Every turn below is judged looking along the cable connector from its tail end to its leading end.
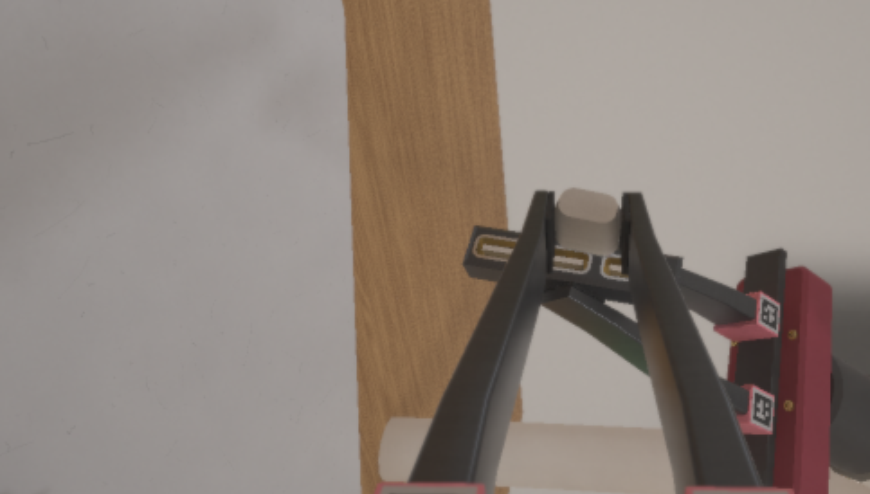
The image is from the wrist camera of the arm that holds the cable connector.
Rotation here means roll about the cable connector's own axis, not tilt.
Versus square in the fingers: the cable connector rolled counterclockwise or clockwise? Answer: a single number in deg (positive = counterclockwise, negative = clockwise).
-12
